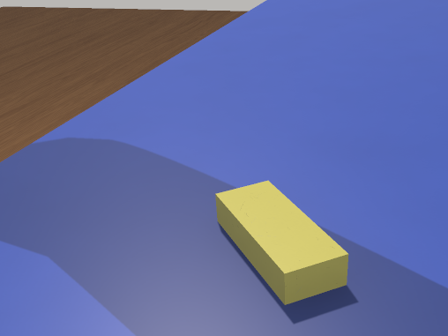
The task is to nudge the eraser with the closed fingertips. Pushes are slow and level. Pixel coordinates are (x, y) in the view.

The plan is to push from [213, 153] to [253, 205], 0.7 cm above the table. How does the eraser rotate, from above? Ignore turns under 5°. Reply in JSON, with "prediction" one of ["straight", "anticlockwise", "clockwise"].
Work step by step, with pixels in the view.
In the view, it goes mostly down.
The center of mass is at [275, 235].
The push's line passes through the center of mass.
Pushing down, through the center of mass, slides it with almost no turn.
Answer: {"prediction": "straight"}
